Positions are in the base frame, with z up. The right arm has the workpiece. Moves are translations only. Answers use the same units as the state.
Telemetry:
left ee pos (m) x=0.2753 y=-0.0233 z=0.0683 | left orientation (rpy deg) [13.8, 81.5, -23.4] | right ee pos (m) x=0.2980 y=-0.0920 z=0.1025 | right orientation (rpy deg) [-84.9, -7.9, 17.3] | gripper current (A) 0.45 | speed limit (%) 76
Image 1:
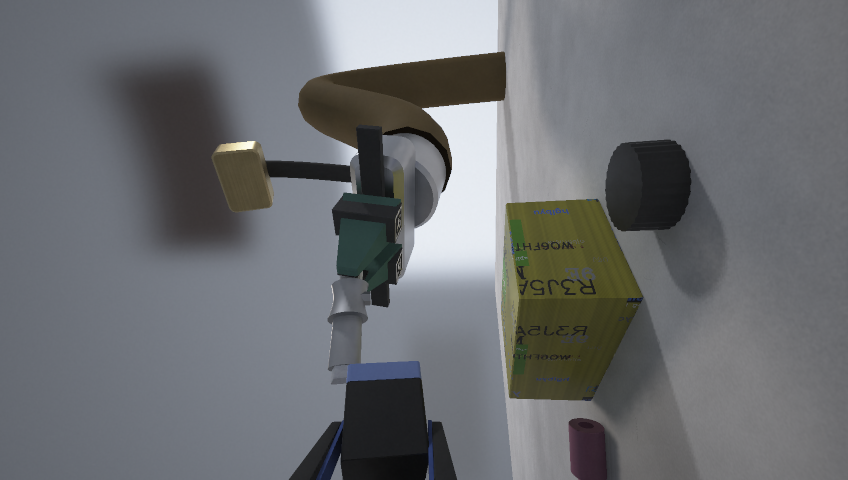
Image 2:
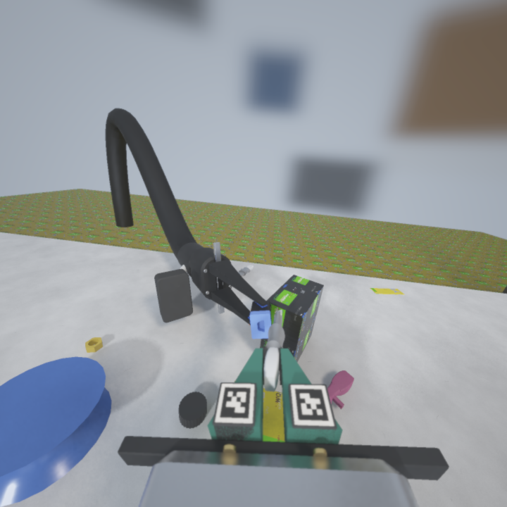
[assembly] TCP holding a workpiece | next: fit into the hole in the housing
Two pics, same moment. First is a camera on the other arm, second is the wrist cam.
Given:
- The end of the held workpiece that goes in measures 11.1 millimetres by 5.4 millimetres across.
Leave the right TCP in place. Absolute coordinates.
x=0.2980 y=-0.0920 z=0.1025
